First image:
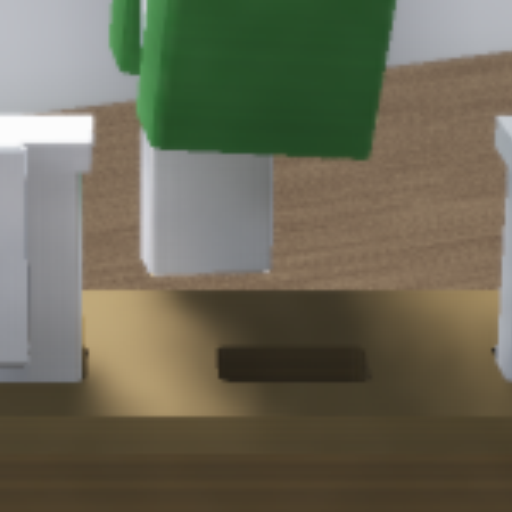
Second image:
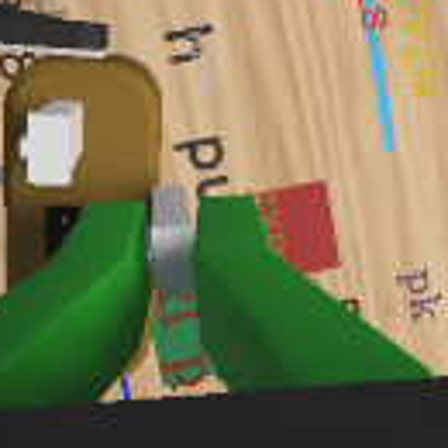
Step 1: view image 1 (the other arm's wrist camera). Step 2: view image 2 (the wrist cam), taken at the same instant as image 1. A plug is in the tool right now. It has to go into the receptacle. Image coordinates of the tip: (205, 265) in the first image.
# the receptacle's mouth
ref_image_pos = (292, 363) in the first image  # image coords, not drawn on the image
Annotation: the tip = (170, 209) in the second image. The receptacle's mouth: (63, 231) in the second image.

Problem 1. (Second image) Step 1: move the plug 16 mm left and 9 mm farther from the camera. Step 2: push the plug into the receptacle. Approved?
No. Tilt the plug's tail end 3° left, pivoting on its tip. Twist it 7° clockwise, as seen from its tail end. Then make that move, and slide it straight in.
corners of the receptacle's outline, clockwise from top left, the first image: (215, 345), (362, 345), (373, 382), (218, 382)
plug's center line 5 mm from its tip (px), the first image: (206, 199)
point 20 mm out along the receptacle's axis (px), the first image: (299, 59)
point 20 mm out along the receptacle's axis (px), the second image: (43, 274)
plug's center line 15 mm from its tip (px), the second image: (173, 237)
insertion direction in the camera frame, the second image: [-0.13, -0.29, 0.95]
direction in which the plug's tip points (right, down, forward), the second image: [-0.18, -0.29, 0.94]
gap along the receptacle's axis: 0 mm
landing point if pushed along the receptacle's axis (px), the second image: (170, 208)
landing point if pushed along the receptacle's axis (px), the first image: (205, 269)
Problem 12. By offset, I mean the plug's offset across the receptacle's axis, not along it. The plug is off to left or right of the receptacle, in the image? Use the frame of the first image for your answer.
Left
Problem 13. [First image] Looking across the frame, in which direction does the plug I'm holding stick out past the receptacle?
To the left.
